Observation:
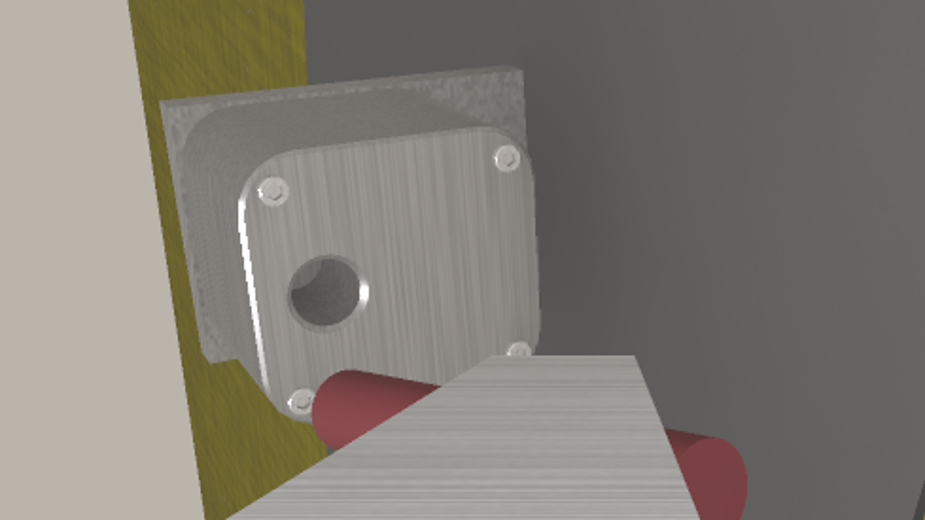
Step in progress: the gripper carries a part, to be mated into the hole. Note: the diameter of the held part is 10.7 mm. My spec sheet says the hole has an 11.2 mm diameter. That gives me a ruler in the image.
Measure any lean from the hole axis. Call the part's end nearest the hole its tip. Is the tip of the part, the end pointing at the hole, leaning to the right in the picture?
No
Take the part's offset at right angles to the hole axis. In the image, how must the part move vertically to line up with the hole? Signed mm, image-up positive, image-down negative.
+0.7 mm
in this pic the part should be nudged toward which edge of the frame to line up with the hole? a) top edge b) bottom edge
a
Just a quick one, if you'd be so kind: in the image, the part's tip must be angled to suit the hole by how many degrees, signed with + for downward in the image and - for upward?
-11°
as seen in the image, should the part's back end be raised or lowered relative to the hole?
it should be lowered.
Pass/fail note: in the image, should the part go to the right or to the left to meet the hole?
To the right
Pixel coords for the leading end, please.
(349, 410)
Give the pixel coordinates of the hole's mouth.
(328, 294)
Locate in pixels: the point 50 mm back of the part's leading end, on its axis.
(598, 468)
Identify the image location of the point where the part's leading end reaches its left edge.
(312, 421)
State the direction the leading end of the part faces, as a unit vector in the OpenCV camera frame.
[-0.69, -0.11, 0.71]
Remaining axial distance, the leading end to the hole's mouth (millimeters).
42.9 mm
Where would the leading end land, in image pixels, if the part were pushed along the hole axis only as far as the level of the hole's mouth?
(260, 311)
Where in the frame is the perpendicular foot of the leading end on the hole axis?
(427, 387)
